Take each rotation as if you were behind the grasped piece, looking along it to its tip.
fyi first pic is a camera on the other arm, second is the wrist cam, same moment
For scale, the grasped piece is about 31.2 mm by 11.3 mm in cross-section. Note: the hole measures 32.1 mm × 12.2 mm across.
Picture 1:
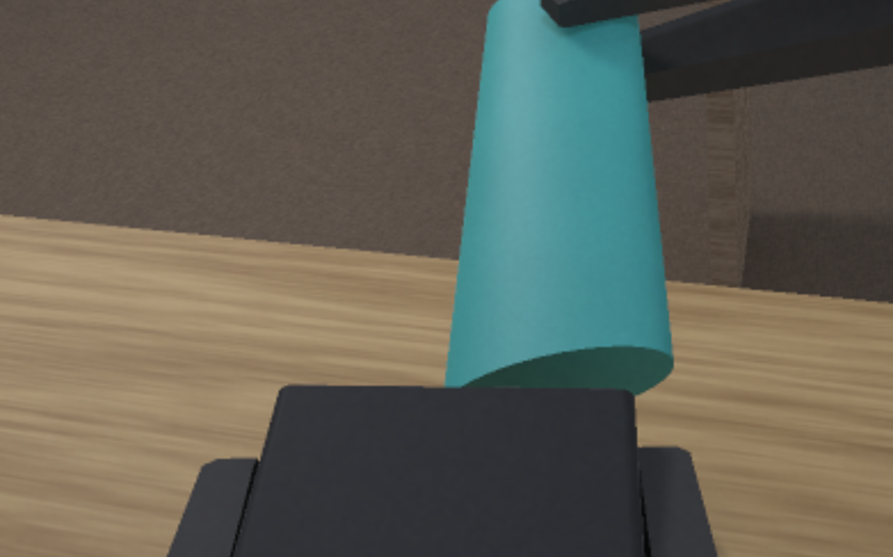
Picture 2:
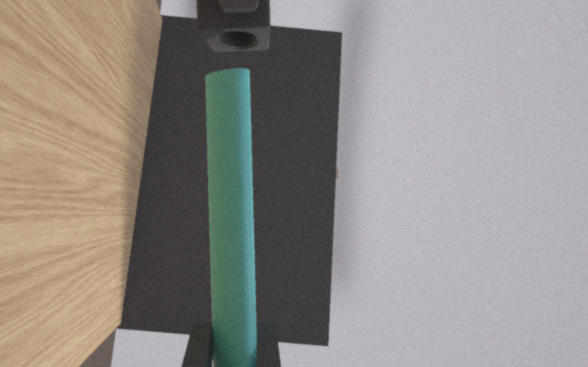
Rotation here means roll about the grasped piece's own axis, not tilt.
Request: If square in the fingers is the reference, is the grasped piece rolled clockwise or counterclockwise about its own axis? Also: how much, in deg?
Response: clockwise, 19 degrees
